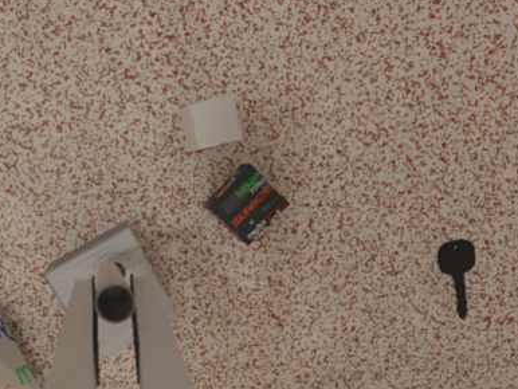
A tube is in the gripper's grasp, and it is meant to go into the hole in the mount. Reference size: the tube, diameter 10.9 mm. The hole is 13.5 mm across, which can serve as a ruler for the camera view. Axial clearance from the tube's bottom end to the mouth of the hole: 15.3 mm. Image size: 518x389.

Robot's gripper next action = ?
Tilt the tube's rear end 8.0° toward the bottom of the picture, pivoting on its tip. Shift the tube 4.0 mm to the right and 5.4 mm toward the bottom of the picture. Then guide it straight in.
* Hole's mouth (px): (114, 273)
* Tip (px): (107, 269)
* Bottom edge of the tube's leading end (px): (107, 279)
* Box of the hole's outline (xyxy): [102, 262, 125, 284]
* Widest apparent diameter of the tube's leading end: 20 px
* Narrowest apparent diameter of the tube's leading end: 19 px
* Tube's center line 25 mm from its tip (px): (108, 272)
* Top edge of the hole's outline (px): (114, 262)
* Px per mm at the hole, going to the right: 1.7
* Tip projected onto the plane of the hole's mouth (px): (107, 264)
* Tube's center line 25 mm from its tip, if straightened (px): (107, 279)
